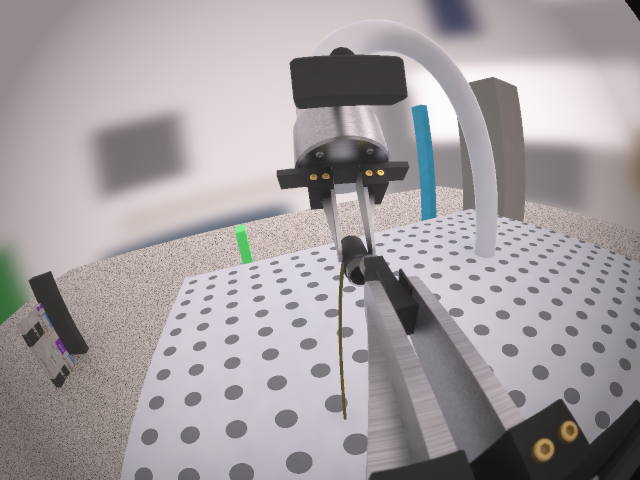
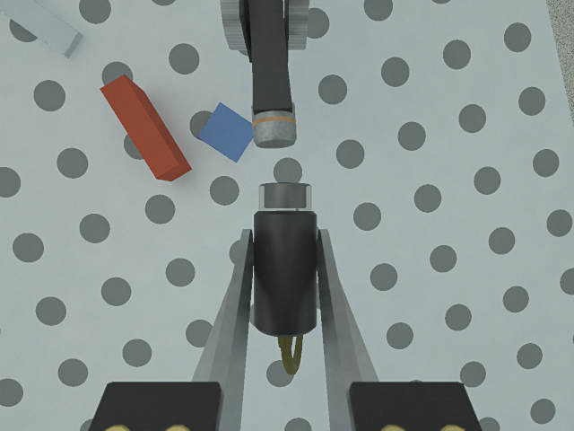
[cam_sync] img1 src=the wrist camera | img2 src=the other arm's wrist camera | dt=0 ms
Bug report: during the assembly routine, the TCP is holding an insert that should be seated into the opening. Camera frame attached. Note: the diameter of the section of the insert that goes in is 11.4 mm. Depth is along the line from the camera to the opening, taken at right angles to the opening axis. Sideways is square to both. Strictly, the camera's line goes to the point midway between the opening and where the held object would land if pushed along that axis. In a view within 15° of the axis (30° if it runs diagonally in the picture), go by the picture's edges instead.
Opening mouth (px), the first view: (361, 275)
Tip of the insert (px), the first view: (369, 263)
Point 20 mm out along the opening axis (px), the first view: (368, 294)
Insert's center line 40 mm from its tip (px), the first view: (396, 308)
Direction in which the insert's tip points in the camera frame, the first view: [-0.06, -0.36, 0.93]
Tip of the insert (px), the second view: (275, 144)
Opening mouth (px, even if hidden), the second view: (285, 185)
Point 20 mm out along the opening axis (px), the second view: (285, 118)
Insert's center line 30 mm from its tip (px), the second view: (268, 29)
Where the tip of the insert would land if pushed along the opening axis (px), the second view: (275, 180)
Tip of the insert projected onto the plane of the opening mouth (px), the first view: (365, 255)
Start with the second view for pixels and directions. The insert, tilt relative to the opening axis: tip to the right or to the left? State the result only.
Right
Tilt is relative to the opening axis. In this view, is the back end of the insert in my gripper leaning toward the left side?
Yes
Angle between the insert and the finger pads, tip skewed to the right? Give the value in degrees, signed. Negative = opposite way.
4
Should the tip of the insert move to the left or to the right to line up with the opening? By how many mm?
Right, 2.7 mm
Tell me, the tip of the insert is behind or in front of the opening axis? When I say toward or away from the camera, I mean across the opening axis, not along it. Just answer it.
In front
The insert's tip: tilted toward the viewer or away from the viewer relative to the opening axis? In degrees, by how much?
0 degrees
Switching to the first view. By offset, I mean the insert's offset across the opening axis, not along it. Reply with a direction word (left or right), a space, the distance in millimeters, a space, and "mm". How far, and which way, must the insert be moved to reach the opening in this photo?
left 6.6 mm
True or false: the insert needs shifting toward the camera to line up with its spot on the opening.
False
